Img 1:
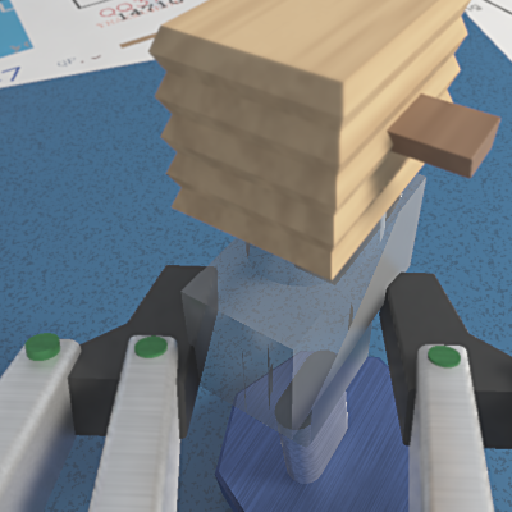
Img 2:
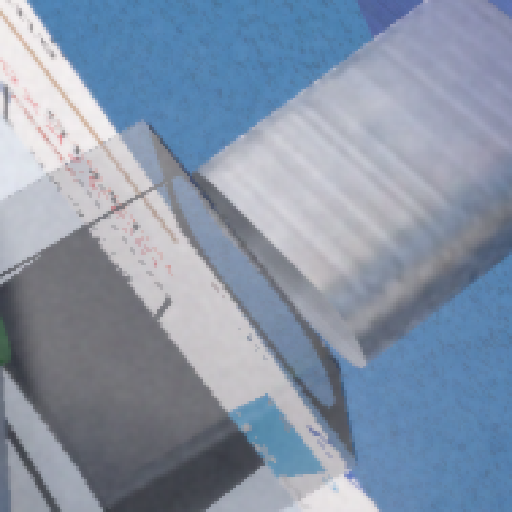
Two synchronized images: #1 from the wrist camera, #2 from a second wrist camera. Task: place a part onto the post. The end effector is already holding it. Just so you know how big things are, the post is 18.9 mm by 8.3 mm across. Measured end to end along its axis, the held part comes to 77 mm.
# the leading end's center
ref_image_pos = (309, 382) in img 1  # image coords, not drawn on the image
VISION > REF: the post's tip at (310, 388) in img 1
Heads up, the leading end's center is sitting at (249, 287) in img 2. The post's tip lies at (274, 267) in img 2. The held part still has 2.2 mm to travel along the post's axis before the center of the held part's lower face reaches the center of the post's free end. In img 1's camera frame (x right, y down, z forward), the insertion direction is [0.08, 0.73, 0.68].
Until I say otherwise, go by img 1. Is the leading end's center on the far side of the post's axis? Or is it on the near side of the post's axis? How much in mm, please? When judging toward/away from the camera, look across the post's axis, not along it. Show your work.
Img 1: leading end at (309, 382), post at (310, 388)
Img 2: leading end at (249, 287), post at (274, 267)
Let g be the gap along the axis, d the offset away from img 1's camera, and s the offset to the right in img 1
s ≈ -0.1 mm
In img 1 it looks 1.1 mm out along the axis: 0.52 g + 0.86 d = 1.1
In img 2 it looks 2.2 mm out along the axis: 0.98 g + 0.19 d - 0.08 s = 2.2
Solving: g = 2.3 mm, d = -0.1 mm
Final answer: Near side, 0.1 mm

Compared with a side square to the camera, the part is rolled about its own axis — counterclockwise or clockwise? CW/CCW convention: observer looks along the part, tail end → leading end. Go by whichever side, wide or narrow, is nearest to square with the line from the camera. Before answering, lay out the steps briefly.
Across its leading end, its midline runs from (279, 366) to (340, 398)
Square to the camera, that would run from (273, 380) to (344, 384)
So it's rolled about 29° clockwise
Final answer: Clockwise

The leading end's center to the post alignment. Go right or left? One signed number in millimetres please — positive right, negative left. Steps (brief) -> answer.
Leading end at (309, 382), post at (310, 388)
Gap along the axis ≈ 2.2 mm
Pushed straight on, it lands at (310, 388)
Its miss has a component of 0.3 px left
Scale that way ≈ 5.09 px/mm
Offset = 0.3 / 5.09 = 0.1 mm
Final answer: 0.1

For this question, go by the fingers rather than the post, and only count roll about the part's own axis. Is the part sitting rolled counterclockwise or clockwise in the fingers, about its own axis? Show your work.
Across its leading end, its midline runs from (279, 366) to (340, 398)
Square in the fingers, that would run from (273, 381) to (344, 383)
So it's rolled about 30° clockwise
Final answer: Clockwise

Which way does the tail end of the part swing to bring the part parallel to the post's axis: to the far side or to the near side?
Near side

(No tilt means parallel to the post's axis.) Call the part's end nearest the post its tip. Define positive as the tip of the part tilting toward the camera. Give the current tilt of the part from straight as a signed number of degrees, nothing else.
2
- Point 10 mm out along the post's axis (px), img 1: (306, 359)
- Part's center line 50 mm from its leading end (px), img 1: (319, 178)
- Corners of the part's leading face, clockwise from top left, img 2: (142, 112), (342, 363), (361, 469), (176, 226)
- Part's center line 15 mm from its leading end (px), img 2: (58, 398)
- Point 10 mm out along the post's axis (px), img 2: (158, 354)
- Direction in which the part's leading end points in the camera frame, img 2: [0.86, -0.49, 0.11]
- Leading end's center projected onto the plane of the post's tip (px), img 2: (275, 267)

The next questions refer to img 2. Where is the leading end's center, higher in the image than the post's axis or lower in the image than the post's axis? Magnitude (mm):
Lower, 0.1 mm
